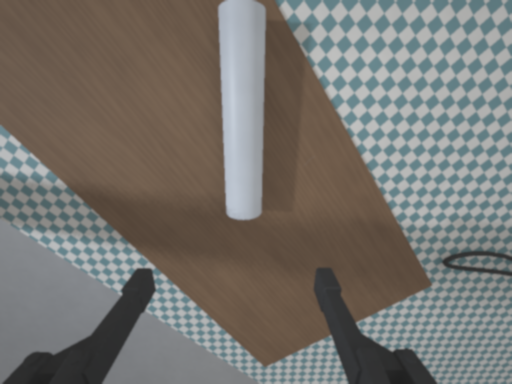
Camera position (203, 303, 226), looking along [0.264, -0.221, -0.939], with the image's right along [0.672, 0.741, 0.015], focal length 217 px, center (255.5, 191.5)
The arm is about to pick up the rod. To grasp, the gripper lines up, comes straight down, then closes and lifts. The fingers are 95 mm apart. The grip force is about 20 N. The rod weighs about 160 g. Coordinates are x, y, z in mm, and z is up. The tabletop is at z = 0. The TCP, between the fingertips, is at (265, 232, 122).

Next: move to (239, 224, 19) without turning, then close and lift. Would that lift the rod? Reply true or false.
true

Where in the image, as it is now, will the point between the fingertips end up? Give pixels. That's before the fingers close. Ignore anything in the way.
(219, 196)

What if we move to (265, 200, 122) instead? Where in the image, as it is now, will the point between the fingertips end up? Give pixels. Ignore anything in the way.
(198, 306)

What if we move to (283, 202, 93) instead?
(226, 286)

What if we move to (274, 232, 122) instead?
(245, 288)

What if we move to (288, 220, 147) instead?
(246, 350)
